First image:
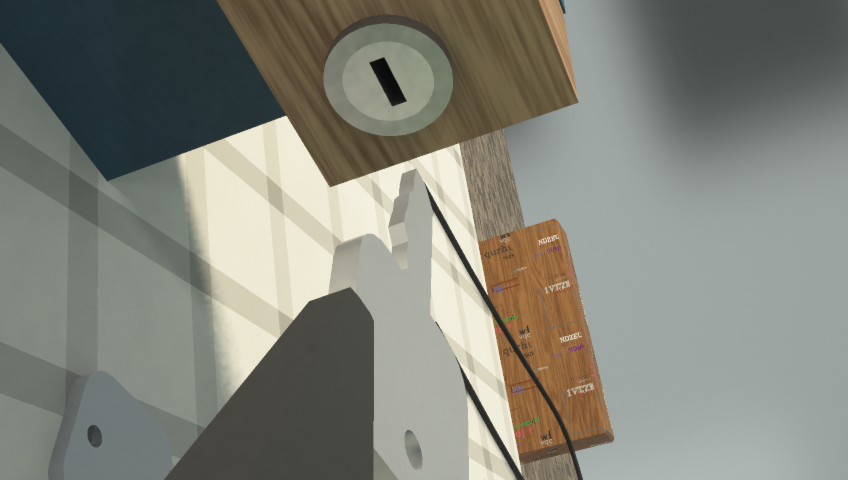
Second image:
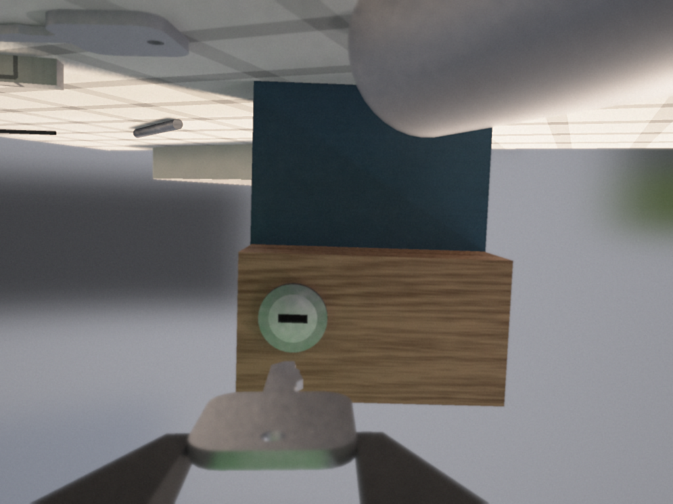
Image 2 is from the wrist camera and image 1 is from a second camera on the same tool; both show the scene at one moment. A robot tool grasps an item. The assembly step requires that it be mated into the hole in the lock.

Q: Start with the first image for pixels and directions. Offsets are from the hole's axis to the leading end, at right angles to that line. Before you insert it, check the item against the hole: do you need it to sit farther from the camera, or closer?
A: Farther
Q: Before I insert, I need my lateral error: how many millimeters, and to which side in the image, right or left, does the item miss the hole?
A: 4.4 mm, right
